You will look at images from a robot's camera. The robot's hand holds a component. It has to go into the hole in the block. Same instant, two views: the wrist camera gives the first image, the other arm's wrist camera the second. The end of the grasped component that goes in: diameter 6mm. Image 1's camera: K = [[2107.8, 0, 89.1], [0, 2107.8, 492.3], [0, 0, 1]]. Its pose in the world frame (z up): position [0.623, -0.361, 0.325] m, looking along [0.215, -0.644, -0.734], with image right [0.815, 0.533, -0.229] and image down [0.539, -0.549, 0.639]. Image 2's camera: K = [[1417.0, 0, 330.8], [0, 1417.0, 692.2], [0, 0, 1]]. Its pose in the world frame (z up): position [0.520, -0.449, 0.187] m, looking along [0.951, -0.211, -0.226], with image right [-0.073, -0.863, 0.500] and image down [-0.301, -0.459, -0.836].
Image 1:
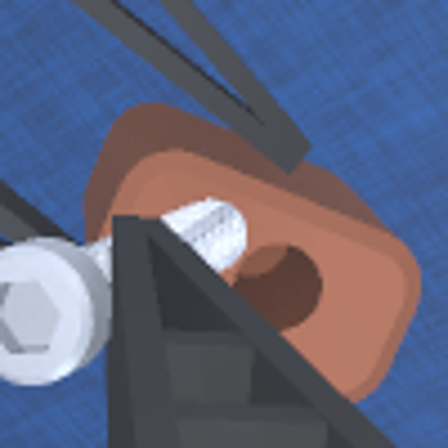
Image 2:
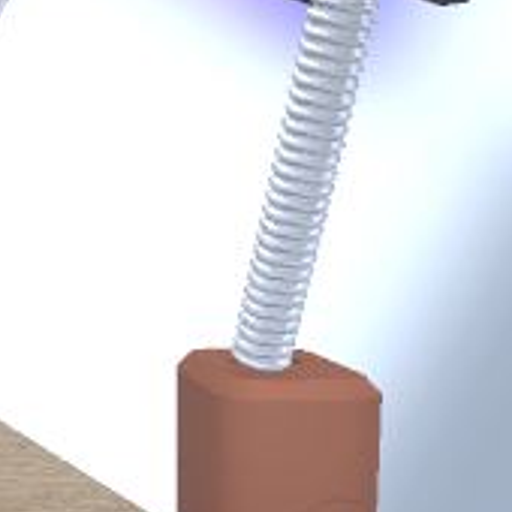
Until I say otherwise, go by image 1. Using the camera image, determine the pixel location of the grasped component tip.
[215, 233]
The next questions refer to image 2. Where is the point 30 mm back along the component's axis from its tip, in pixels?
[338, 26]
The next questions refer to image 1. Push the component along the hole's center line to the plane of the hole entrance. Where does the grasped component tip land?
[214, 231]
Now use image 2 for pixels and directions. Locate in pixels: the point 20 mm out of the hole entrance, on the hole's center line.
[268, 145]
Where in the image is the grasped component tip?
[260, 357]
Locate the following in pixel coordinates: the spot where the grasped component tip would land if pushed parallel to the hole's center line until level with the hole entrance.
[260, 369]
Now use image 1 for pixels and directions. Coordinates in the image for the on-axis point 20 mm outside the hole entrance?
[304, 335]
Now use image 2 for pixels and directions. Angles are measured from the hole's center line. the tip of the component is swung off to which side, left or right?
left
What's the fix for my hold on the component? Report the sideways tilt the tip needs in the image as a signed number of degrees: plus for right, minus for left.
12°
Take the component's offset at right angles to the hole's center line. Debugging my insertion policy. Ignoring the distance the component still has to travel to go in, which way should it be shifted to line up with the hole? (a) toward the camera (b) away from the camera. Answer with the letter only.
b
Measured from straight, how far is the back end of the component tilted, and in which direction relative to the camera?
18°, toward the camera
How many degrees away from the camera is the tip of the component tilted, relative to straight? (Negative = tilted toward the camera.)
18°
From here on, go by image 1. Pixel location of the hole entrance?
[277, 287]
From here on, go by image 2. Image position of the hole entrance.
[265, 360]
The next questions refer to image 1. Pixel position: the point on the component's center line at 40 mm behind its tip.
[39, 310]
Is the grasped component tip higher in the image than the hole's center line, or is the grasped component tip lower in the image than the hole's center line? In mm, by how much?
Higher, 4.8 mm
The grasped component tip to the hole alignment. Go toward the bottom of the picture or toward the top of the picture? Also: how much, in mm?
Down, 4.8 mm
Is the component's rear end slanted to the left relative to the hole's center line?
Yes
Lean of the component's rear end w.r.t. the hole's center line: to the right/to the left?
Left
